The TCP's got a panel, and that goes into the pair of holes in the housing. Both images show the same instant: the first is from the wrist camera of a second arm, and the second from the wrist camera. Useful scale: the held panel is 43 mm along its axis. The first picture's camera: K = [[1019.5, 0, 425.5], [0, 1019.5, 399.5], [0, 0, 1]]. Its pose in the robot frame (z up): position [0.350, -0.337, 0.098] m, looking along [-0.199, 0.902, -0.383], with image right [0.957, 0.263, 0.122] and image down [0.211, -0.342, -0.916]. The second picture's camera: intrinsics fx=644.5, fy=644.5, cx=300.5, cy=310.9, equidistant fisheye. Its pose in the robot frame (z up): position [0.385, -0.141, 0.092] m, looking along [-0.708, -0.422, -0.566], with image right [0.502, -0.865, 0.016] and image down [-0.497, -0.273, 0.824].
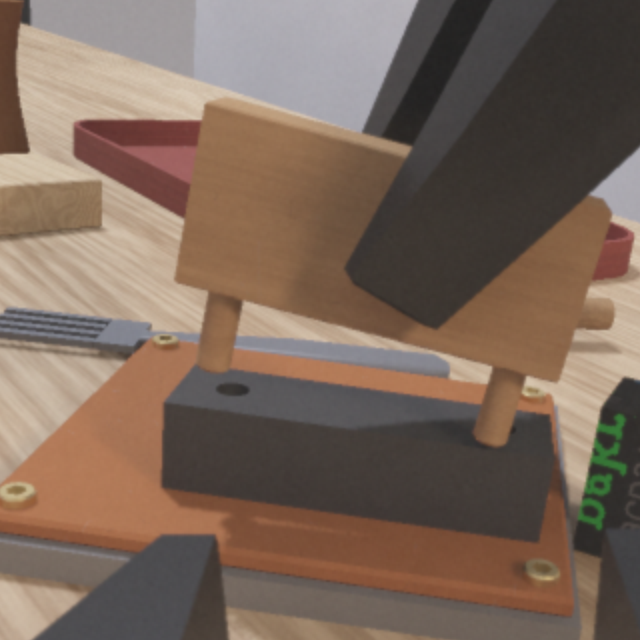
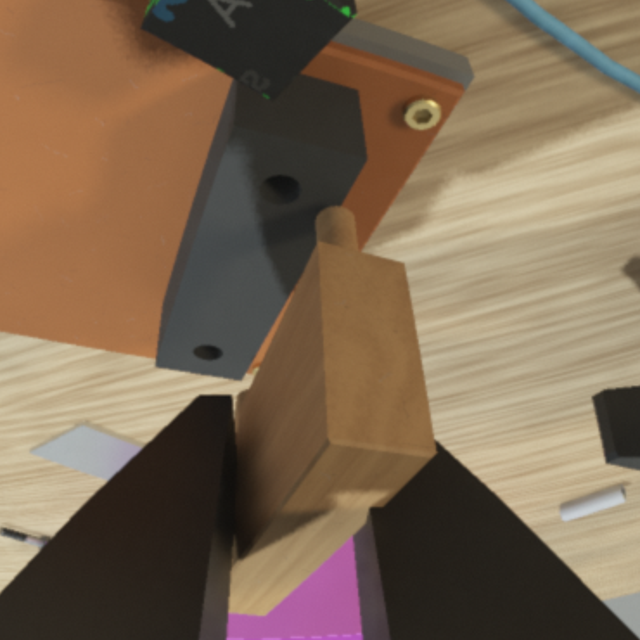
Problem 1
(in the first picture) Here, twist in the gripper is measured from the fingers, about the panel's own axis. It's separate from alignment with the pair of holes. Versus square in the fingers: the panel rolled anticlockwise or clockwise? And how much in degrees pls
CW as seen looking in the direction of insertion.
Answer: 18 degrees clockwise
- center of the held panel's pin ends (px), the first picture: (351, 404)
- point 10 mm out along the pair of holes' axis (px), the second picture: (235, 334)
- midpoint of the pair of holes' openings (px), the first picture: (365, 408)

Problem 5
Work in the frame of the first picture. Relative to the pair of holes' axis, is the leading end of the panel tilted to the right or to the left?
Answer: left

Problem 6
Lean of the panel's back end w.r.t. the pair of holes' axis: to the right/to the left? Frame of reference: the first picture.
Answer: right
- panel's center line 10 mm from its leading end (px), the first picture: (364, 349)

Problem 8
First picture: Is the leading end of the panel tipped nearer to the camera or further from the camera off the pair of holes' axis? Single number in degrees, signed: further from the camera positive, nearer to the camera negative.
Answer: -2
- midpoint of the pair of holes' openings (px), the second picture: (237, 284)
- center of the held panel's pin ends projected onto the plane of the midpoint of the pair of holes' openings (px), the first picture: (348, 428)
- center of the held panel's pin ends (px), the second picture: (286, 320)

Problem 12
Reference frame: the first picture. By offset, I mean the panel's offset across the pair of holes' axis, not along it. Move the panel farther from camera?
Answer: Yes
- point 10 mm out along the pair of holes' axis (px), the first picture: (371, 355)
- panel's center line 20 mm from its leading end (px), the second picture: (286, 418)
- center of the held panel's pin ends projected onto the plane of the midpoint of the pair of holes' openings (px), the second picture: (286, 299)

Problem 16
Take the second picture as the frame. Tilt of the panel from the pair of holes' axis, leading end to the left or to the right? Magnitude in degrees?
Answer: 0 degrees
